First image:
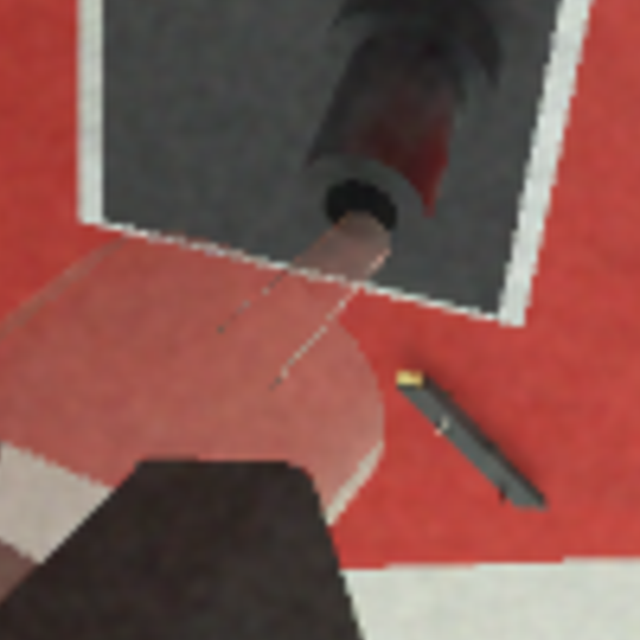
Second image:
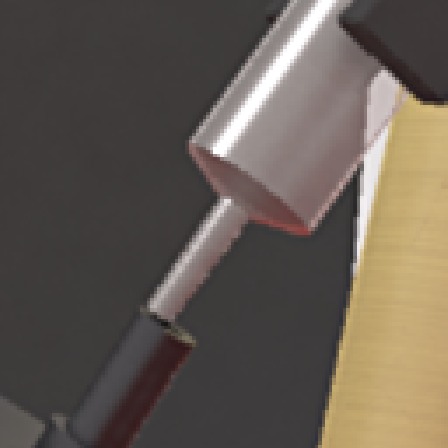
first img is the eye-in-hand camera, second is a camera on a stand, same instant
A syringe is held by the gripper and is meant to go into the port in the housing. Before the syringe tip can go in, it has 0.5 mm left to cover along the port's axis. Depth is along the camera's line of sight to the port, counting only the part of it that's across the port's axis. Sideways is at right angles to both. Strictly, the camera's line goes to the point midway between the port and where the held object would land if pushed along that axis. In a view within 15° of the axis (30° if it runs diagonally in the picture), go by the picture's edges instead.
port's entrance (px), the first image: [360, 210]
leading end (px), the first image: [365, 236]
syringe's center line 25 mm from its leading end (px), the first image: [186, 417]
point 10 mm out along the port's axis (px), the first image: [331, 289]
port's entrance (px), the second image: [167, 325]
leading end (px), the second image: [158, 315]
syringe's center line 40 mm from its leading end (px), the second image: [331, 75]
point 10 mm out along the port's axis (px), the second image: [207, 262]
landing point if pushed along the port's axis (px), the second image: [156, 318]
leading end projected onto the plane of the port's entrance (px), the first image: [367, 232]

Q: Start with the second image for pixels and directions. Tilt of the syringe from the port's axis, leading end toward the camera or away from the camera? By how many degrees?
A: toward, 13.1°

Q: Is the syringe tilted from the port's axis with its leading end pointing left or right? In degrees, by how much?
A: left, 3.3°
